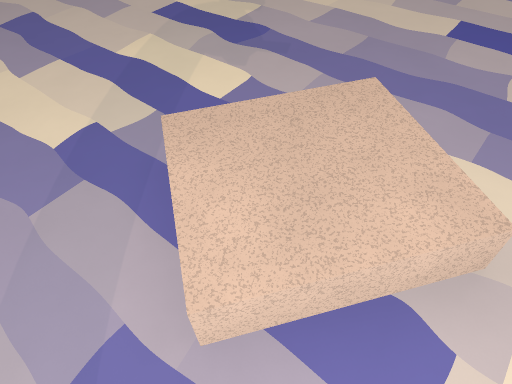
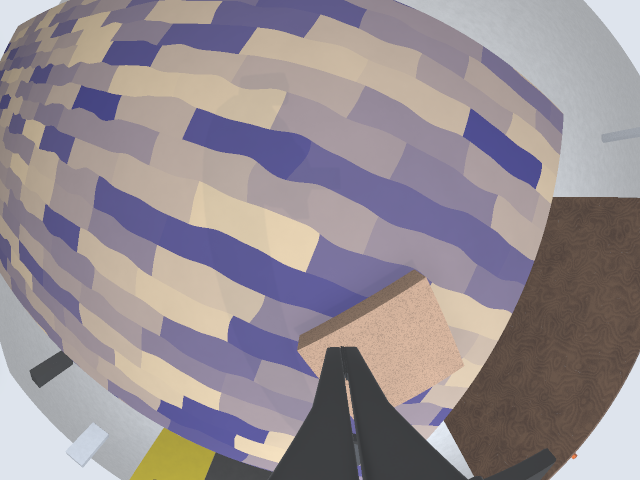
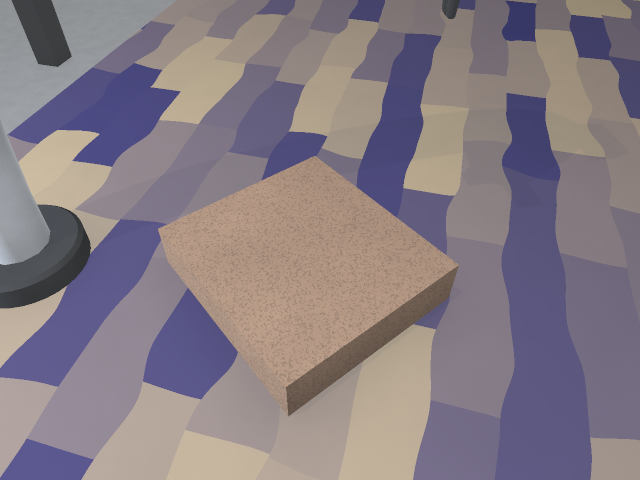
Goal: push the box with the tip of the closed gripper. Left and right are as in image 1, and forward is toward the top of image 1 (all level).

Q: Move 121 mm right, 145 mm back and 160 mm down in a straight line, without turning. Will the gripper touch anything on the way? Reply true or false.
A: true
